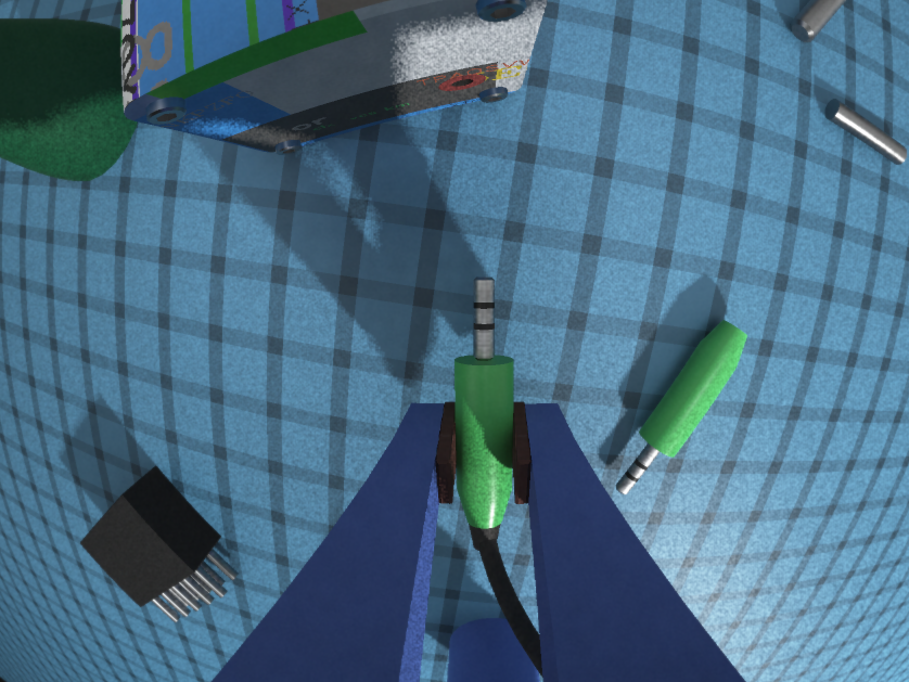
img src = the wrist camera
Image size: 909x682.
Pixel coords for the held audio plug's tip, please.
(483, 276)

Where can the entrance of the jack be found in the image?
(462, 82)

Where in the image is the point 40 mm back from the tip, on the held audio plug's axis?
(484, 497)

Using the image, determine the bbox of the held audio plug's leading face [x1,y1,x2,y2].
[476, 276, 491, 276]

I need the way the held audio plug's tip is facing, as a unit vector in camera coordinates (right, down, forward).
[0.00, -1.00, -0.05]

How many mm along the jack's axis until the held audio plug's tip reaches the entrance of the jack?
32.9 mm

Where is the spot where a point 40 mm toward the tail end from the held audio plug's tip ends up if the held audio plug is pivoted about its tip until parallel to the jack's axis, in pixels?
(527, 480)

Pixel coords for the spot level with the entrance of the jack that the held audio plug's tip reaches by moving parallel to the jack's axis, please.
(443, 86)

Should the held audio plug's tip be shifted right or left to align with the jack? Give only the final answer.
right

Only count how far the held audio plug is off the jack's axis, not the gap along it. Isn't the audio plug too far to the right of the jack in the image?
No

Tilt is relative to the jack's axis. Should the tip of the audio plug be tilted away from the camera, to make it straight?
No

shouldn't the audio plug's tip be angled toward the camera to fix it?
yes

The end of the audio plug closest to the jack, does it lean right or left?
It leans right.

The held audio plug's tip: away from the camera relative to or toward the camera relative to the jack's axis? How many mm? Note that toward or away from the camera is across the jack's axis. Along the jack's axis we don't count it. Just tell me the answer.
toward, 0.3 mm
